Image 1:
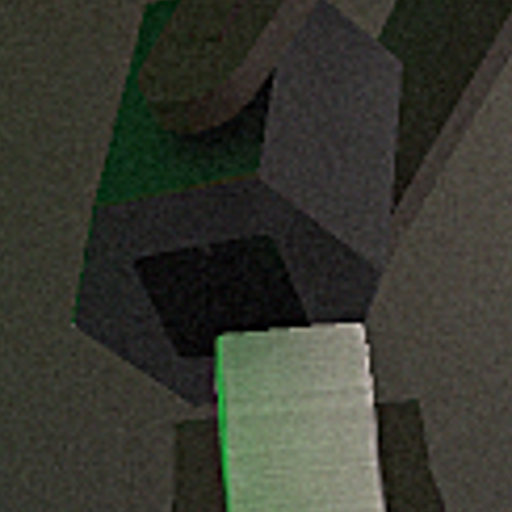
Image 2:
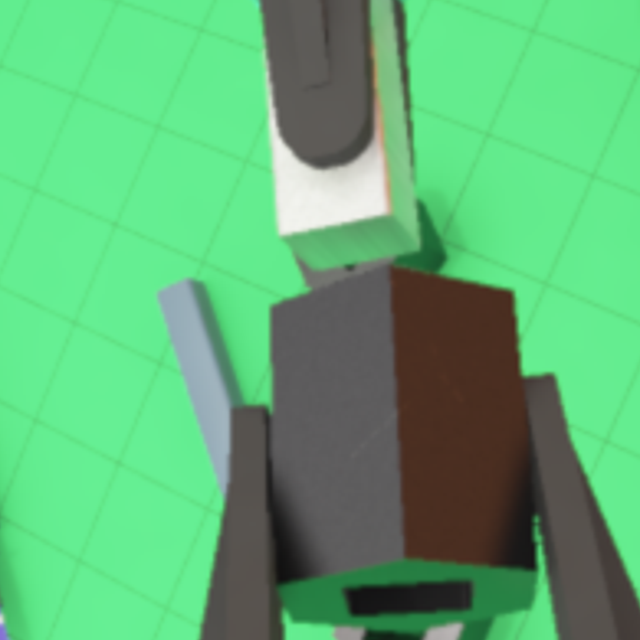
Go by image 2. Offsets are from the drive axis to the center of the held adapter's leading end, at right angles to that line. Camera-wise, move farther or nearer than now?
Nearer
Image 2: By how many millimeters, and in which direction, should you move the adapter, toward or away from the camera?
5 mm toward the camera
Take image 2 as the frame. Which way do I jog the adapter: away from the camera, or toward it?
toward
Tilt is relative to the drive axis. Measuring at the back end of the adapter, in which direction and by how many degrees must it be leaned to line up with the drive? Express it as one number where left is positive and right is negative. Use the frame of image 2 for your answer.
-3°
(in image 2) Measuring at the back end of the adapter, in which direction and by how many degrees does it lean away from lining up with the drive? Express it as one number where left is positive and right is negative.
+3°
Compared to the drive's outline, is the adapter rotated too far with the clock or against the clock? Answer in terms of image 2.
with
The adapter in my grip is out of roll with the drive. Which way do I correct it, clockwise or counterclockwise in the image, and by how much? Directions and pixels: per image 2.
Counterclockwise, by 14°.
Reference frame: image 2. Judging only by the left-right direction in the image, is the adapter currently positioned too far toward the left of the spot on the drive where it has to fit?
No
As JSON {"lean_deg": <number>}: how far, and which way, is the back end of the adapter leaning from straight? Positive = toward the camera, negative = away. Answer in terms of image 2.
{"lean_deg": 8}
